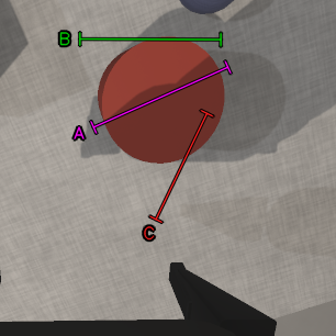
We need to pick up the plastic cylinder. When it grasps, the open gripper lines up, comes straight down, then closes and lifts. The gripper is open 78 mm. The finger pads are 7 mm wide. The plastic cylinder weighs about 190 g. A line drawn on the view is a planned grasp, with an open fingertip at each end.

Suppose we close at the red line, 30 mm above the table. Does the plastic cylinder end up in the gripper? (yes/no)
no
